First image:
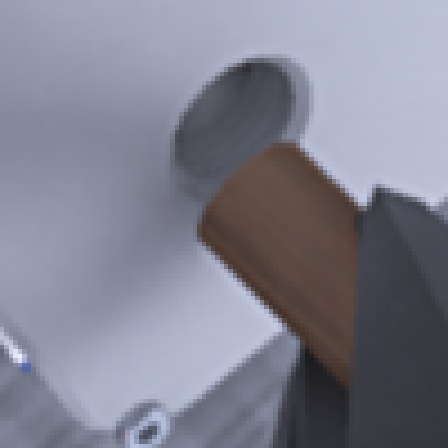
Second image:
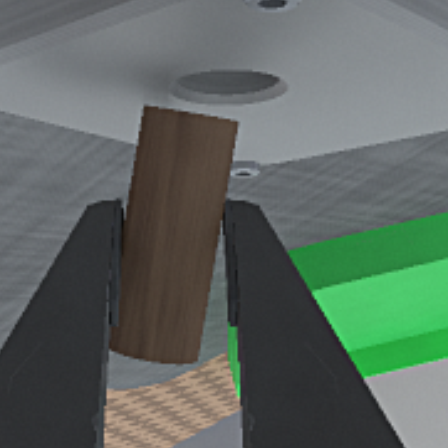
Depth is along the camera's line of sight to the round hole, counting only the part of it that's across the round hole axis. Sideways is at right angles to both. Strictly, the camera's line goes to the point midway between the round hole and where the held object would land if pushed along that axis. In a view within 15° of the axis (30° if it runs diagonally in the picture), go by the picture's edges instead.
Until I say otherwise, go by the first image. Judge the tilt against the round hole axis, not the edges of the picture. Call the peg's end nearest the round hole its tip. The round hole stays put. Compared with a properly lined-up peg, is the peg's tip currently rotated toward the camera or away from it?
The tip is rotated 17° toward the camera.
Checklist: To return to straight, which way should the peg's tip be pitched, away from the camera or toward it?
The tip should be pitched 17° away from the camera.
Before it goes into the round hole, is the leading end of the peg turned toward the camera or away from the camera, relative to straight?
toward
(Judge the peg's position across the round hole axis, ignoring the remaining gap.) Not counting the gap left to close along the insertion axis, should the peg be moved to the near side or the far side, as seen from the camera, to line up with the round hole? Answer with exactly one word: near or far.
near
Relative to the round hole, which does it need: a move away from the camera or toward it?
toward
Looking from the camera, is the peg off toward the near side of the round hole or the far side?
Far side
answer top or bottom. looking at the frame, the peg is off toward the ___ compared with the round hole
bottom
